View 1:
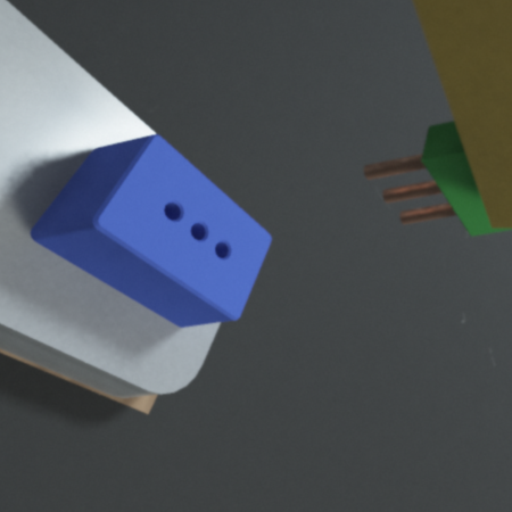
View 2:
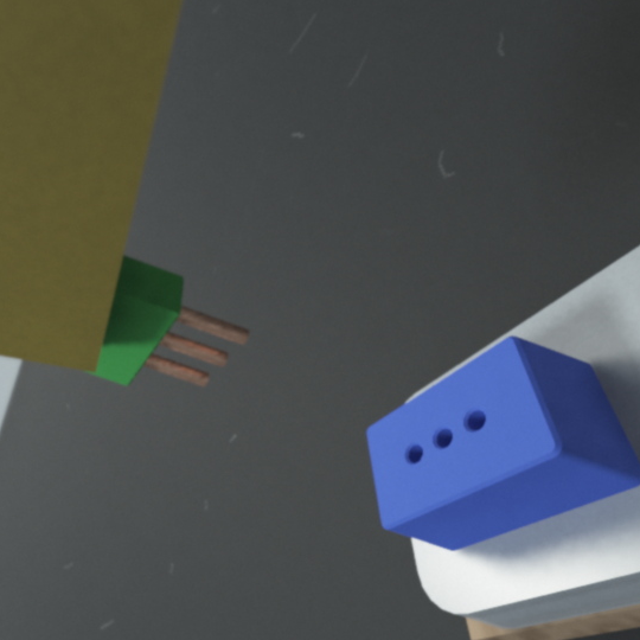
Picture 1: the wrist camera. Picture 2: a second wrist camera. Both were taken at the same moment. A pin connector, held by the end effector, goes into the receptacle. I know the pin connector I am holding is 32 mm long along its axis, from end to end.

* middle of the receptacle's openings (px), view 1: [199, 231]
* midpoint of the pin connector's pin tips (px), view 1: [386, 196]
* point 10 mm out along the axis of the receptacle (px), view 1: [256, 220]
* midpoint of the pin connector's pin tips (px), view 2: [224, 359]
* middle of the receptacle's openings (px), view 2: [442, 437]
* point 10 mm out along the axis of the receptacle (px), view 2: [374, 413]
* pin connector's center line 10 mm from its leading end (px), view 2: [151, 333]
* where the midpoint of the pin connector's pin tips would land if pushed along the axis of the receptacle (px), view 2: [443, 436]
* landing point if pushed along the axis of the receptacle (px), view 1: [199, 231]
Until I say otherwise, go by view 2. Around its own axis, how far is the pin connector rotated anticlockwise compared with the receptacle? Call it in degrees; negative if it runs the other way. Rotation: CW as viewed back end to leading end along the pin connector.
0
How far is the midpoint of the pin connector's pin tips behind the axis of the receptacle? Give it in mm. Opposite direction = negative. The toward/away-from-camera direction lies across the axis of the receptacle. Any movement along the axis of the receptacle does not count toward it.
-0.1
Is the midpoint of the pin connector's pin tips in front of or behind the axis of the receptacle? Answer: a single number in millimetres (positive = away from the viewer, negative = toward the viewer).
-0.1
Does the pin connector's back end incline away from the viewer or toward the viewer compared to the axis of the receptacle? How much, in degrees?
0°
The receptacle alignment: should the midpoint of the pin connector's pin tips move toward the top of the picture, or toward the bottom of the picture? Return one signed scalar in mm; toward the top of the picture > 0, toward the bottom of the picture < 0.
-0.1
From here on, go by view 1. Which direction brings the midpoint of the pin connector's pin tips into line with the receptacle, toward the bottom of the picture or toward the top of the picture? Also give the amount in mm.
0.0 mm
